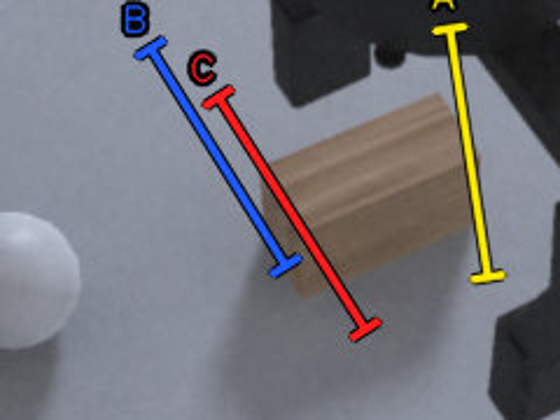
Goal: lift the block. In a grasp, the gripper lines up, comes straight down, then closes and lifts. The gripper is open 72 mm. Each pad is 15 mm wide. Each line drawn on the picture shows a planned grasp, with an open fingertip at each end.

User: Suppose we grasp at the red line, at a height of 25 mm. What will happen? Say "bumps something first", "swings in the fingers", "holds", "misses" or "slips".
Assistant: holds
